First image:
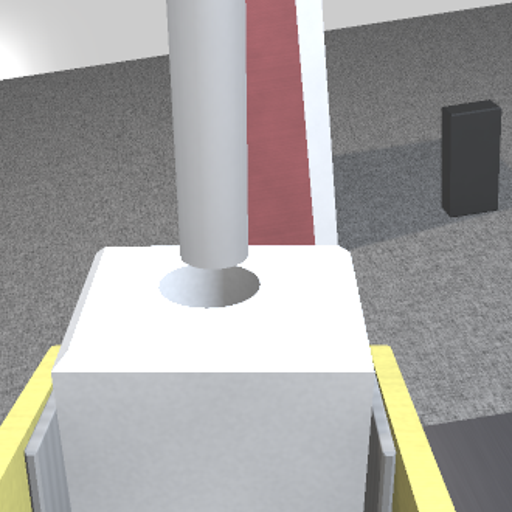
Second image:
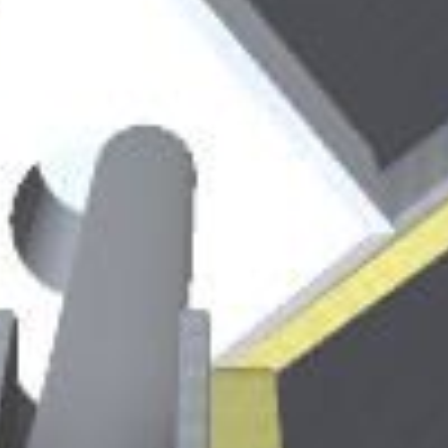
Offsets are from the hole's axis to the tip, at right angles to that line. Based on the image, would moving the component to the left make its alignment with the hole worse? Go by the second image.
No
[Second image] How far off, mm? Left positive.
-4.4 mm
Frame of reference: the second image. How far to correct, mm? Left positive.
4.4 mm
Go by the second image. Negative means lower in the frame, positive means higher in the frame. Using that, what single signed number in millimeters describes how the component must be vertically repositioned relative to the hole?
-5.2 mm
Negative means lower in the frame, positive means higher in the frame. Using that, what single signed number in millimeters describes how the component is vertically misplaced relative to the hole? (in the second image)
+5.2 mm
